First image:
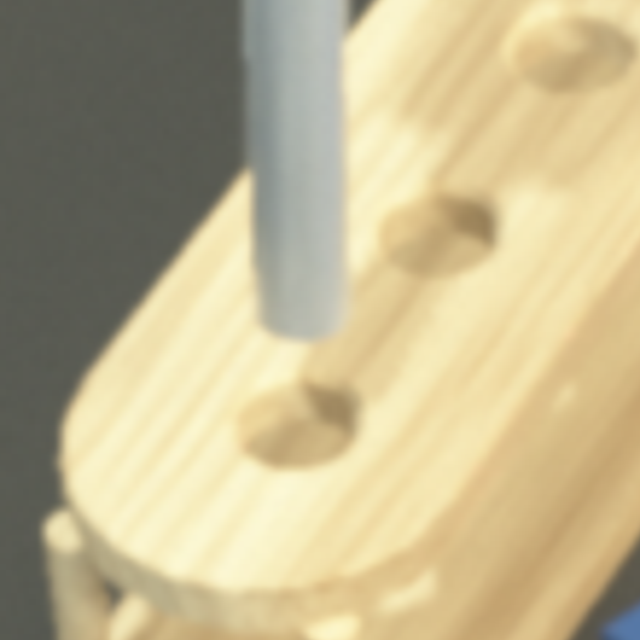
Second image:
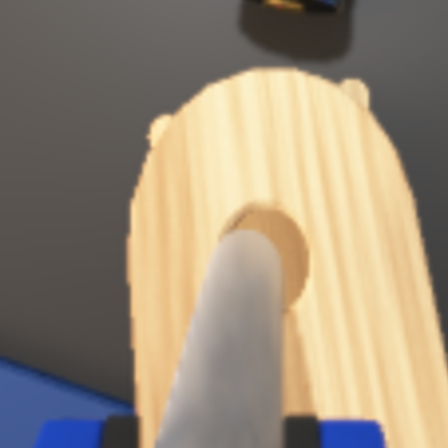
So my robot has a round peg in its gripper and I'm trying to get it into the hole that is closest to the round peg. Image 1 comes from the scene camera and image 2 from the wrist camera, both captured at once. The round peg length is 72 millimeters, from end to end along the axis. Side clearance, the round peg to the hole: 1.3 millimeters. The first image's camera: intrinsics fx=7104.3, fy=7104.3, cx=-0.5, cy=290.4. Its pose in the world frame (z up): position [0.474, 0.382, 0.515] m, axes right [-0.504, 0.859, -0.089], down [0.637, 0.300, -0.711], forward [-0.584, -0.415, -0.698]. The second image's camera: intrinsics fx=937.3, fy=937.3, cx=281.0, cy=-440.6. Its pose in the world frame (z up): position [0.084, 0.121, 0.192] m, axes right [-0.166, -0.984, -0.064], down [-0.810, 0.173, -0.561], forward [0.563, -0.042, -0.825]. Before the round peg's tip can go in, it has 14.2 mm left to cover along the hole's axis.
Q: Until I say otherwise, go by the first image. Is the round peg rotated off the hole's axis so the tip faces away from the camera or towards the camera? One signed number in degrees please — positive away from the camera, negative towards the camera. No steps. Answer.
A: -9

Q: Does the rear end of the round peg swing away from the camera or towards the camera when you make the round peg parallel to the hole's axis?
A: towards

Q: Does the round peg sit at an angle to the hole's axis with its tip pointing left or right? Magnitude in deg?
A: 3 deg left

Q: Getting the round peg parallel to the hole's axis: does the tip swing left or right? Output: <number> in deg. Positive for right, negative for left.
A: 3

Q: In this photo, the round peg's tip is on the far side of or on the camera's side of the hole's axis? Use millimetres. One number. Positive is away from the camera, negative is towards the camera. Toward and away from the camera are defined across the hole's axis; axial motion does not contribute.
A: -0.3

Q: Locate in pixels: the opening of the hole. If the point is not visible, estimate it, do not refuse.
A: (296, 419)

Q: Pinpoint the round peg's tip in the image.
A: (302, 313)

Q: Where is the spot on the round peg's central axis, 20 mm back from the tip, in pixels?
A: (298, 134)

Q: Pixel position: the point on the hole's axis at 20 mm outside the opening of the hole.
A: (282, 267)

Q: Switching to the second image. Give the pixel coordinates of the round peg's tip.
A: (244, 275)

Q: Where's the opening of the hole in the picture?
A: (264, 261)

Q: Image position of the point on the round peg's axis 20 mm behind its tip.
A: (237, 326)

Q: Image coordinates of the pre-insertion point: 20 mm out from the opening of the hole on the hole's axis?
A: (251, 271)

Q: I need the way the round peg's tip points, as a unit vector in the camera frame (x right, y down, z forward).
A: [0.00, 0.44, 0.90]

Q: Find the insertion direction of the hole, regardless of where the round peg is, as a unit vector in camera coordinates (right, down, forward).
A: [0.06, 0.56, 0.83]

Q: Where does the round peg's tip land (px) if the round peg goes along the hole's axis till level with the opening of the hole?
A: (255, 268)

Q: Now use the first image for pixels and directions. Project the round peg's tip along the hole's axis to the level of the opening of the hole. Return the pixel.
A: (311, 421)
